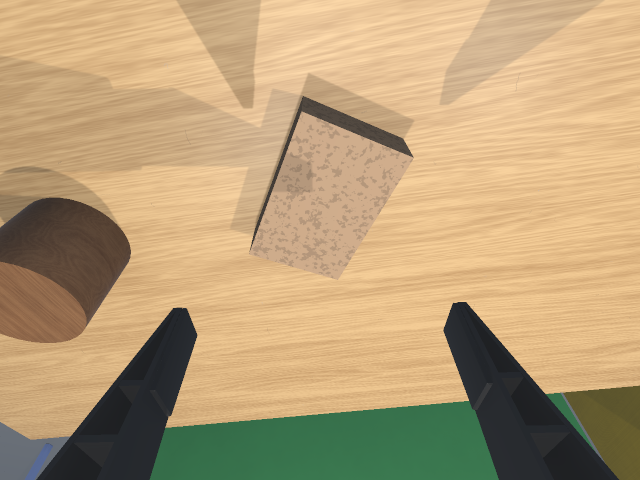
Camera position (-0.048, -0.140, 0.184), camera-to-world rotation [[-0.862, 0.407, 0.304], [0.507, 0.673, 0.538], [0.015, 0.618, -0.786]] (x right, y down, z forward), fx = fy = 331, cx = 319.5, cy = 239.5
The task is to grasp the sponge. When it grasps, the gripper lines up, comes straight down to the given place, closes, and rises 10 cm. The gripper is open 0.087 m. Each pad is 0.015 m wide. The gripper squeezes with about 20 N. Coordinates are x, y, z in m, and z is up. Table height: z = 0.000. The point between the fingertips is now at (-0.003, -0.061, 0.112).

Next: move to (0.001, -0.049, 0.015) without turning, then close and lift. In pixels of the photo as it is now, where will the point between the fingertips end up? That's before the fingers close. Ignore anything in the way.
(322, 199)

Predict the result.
It's held firmly, and lifts cleanly.
